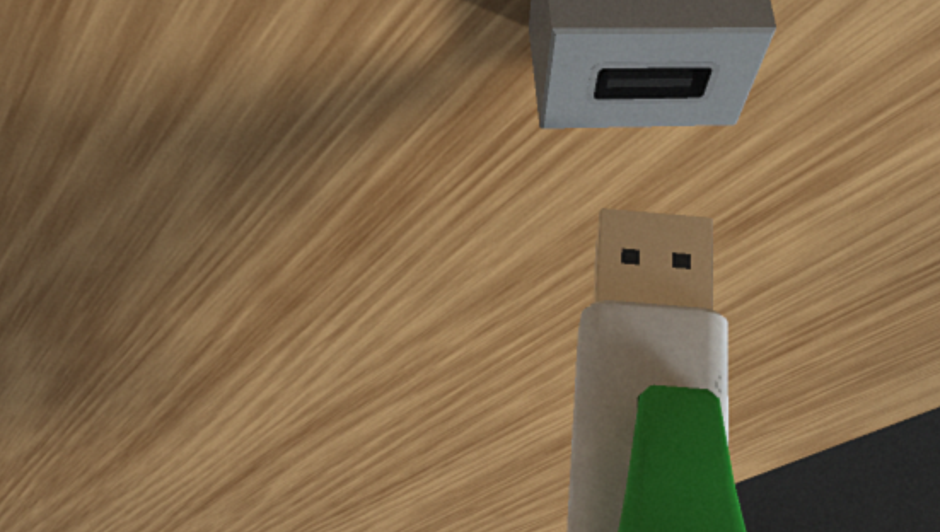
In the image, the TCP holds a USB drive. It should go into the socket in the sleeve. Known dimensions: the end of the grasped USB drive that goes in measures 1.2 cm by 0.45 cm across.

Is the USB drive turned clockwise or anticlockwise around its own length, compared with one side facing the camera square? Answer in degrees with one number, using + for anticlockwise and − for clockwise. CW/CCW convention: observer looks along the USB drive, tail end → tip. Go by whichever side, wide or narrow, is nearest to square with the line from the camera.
-8
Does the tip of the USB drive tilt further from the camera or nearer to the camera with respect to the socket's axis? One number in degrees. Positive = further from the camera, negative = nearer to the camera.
2
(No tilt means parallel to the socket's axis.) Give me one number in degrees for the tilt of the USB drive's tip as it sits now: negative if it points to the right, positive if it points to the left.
-9°
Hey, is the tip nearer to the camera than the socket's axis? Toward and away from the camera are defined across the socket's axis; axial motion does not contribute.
No
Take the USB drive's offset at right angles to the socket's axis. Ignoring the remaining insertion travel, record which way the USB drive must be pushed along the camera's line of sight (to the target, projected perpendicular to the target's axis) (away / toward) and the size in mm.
Toward, 2.4 mm
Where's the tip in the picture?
(653, 222)
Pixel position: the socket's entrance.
(652, 83)
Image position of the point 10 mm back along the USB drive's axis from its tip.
(651, 305)
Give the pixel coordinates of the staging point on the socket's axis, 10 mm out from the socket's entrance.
(664, 159)
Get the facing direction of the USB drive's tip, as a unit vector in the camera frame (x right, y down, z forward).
[0.05, -0.93, 0.37]
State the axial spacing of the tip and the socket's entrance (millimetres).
16.0
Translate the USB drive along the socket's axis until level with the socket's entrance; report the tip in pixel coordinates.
(634, 100)
